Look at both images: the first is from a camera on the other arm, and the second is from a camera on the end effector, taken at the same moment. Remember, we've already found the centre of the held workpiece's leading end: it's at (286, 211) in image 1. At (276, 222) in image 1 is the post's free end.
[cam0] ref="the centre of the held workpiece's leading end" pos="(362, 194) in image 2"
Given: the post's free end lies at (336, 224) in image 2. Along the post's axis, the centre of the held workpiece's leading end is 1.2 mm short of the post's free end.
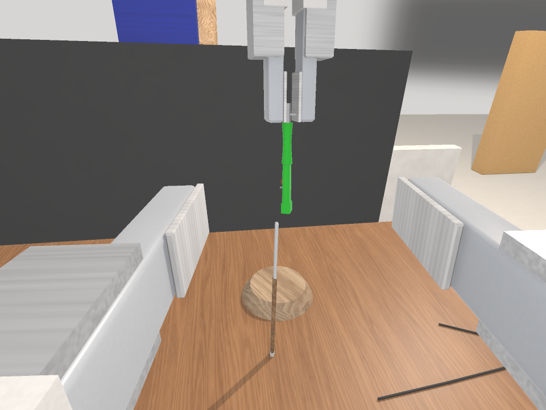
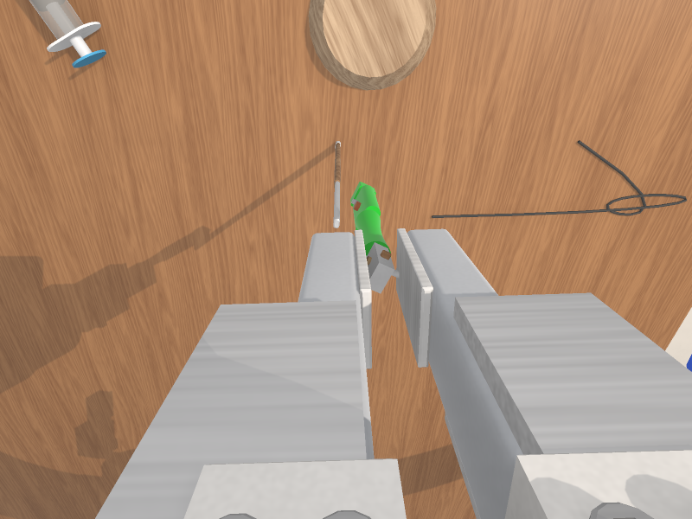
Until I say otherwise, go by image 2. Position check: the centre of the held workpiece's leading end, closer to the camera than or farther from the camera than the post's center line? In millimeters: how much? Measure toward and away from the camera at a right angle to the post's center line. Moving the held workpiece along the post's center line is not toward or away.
14.8 mm closer

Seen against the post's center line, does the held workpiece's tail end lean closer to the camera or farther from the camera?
Closer

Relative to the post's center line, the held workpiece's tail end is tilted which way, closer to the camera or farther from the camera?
Closer

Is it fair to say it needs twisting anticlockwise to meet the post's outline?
Yes

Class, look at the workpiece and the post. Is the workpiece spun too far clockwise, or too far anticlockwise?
clockwise

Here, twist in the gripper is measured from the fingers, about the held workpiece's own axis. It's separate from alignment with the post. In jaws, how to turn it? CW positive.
-28°

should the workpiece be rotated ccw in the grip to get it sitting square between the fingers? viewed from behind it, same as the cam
yes
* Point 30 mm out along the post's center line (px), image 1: (278, 189)
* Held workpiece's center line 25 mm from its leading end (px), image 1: (286, 184)
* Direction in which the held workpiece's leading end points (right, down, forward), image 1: [0.01, 0.94, 0.33]
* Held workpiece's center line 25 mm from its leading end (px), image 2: (365, 208)
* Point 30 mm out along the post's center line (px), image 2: (336, 254)
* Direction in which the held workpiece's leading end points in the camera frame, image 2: [-0.01, -0.38, 0.92]
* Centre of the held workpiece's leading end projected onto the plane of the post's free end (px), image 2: (362, 193)
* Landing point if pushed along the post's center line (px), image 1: (286, 213)

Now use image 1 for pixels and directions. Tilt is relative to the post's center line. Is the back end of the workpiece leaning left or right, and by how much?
Left, 2°

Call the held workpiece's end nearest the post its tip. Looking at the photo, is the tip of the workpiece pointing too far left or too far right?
It's pointing too far right.

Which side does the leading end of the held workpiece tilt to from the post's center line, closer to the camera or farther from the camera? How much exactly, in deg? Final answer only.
7° closer

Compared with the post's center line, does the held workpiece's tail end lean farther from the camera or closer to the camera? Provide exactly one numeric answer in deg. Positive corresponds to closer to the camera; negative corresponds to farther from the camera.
-7
